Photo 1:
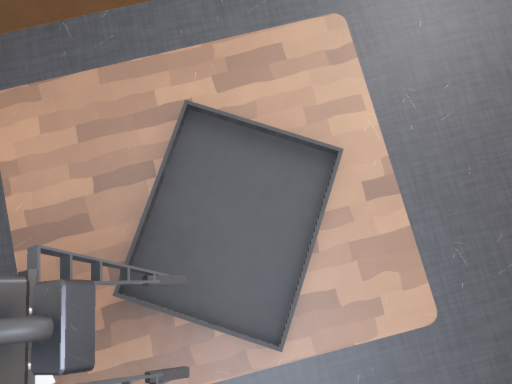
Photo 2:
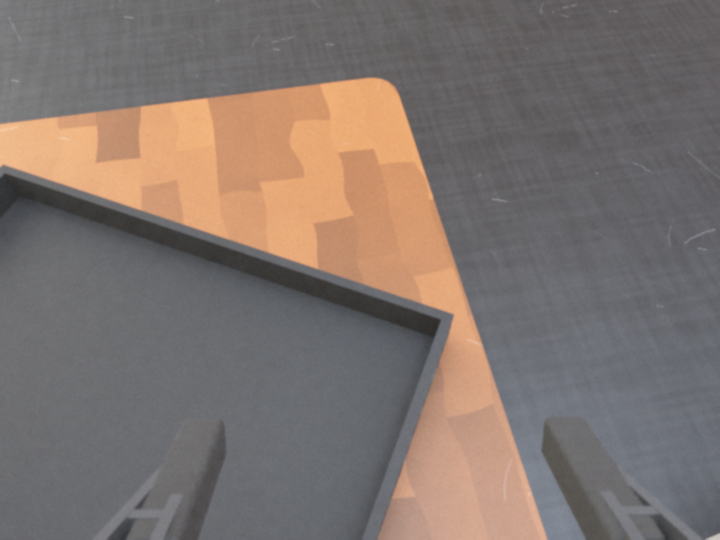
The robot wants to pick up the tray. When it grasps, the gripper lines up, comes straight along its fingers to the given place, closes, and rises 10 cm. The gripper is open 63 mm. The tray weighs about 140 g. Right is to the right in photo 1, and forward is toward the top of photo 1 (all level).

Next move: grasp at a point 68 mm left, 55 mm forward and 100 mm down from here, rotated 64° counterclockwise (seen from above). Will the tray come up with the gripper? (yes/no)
yes
